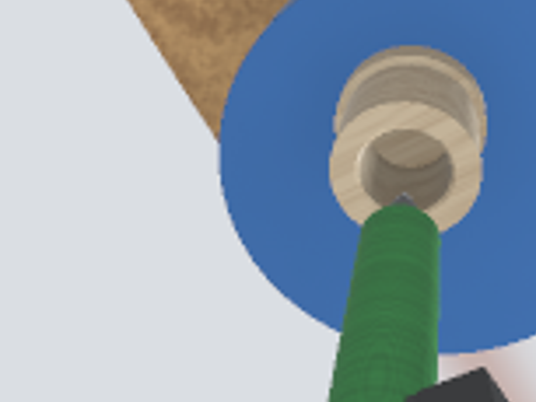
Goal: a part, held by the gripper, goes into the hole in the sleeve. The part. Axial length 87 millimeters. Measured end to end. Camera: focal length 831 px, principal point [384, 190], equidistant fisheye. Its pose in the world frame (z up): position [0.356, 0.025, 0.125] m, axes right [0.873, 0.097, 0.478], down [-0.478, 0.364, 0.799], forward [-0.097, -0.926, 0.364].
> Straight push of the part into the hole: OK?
Yes. It's lined up and straight, so push it straight in.

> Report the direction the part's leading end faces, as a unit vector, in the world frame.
[0.19, -0.98, 0.00]

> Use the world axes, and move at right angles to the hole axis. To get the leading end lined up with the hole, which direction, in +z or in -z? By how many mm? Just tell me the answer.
-z, 1 mm

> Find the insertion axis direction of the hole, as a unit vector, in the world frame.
[0.19, -0.98, 0.00]

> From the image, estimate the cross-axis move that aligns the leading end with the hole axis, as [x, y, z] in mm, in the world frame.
[0.0, 0.0, -0.9]

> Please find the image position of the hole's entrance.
[405, 173]

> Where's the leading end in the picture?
[404, 195]

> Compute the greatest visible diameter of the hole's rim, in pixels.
94 px

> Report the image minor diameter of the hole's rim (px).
84 px

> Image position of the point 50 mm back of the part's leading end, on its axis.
[387, 352]

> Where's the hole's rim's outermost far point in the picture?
[400, 214]

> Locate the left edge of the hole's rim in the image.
[358, 168]

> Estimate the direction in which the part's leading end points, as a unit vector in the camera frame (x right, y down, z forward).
[0.07, -0.45, 0.89]

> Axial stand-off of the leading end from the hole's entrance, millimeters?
8 mm

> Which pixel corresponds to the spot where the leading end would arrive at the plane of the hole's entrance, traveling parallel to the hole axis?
[406, 177]
